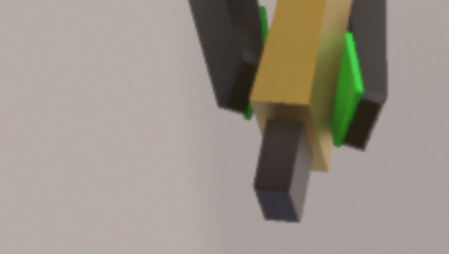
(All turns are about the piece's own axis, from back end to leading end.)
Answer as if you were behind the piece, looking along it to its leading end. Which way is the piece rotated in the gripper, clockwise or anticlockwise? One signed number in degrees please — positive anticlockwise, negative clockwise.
-27
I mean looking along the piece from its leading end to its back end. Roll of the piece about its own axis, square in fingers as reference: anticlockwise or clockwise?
anticlockwise
